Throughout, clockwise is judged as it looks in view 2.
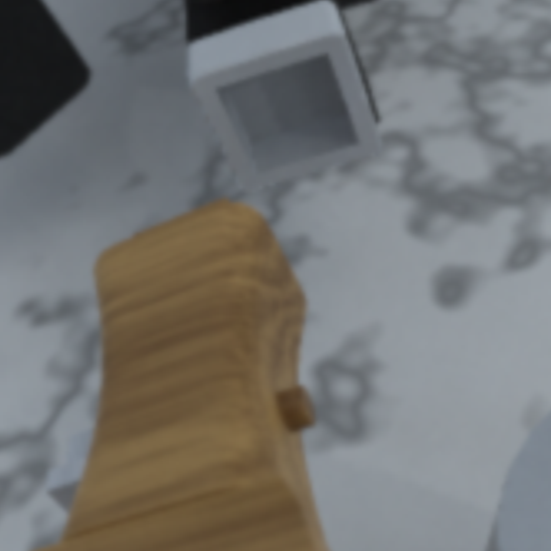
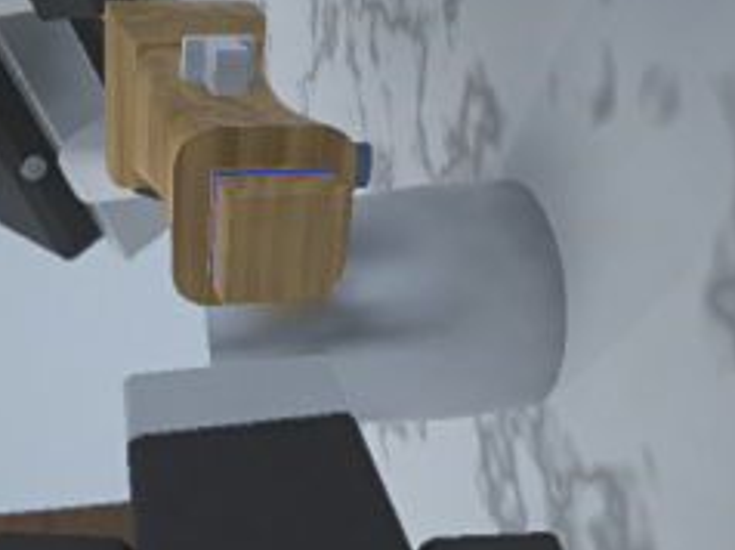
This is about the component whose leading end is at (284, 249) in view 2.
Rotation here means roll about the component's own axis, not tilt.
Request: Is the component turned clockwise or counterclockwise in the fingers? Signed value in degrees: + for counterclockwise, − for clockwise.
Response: -26

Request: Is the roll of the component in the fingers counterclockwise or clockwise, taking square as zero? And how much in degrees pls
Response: 26° clockwise
